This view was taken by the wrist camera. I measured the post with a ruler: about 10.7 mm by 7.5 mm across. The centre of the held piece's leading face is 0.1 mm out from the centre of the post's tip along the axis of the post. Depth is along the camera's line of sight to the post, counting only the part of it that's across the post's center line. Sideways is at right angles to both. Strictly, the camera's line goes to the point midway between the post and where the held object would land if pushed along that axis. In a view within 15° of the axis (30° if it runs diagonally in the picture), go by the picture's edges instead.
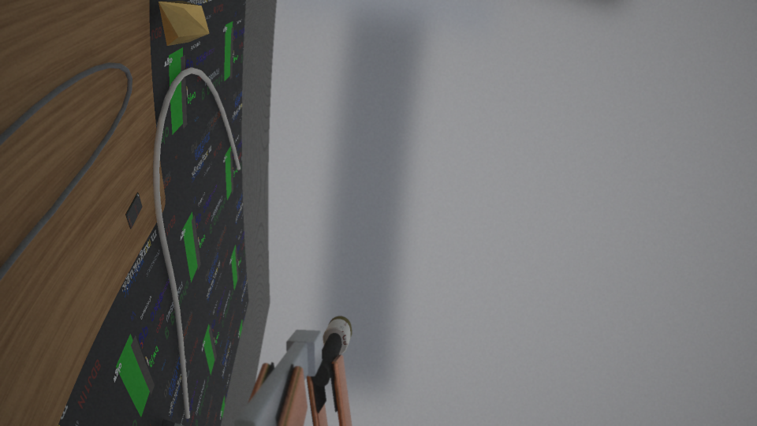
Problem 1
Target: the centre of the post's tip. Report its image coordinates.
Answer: (320, 375)
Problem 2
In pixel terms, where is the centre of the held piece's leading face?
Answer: (308, 345)
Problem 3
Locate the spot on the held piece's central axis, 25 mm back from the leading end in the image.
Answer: (296, 364)
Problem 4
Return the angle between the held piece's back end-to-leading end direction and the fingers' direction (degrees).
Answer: 22
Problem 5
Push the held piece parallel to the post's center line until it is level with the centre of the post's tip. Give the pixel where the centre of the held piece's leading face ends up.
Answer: (308, 345)
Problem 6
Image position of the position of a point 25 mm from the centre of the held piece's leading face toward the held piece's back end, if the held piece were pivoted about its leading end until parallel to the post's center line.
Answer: (296, 364)
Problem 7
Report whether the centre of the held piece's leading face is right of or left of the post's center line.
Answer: left
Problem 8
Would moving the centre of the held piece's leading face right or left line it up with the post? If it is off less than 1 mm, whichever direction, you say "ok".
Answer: right
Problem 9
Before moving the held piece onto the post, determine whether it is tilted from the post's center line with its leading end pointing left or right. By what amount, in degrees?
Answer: 0°
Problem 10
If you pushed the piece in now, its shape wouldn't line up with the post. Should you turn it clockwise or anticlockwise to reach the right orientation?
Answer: Turn it anticlockwise.
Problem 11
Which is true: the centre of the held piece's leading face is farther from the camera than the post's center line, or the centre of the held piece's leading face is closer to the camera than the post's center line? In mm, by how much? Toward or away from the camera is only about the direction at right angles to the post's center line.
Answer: 10.5 mm closer
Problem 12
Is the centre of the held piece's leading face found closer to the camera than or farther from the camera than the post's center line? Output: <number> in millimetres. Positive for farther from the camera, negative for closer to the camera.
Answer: -10.5
